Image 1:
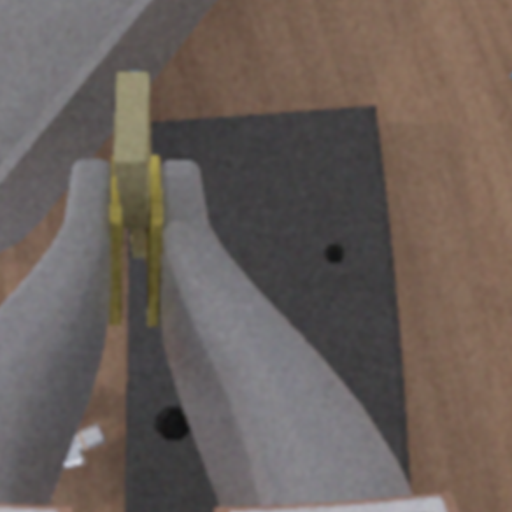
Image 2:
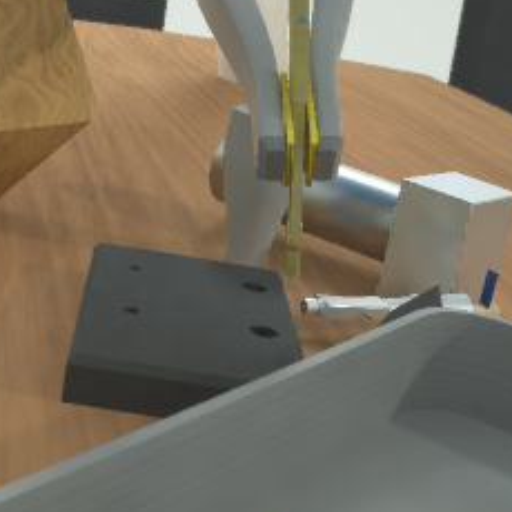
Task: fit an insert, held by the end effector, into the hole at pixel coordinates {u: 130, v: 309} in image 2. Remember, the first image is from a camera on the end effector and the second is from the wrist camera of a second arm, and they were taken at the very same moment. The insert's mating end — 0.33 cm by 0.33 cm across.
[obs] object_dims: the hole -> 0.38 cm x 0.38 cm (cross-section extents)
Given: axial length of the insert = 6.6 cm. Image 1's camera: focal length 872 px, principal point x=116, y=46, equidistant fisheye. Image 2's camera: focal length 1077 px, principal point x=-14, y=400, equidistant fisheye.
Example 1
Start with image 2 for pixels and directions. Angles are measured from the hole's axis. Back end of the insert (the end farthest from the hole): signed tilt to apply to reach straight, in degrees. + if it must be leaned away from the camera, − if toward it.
-5°
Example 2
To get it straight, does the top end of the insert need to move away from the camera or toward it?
Toward
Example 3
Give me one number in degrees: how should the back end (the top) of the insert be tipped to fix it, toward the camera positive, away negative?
+5°
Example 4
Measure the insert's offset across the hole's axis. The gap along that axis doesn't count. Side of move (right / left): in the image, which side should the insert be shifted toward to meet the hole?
Left
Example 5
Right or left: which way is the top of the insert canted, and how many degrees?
Left, 8 degrees
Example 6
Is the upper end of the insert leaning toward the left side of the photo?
Yes
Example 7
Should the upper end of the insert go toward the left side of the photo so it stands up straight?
No
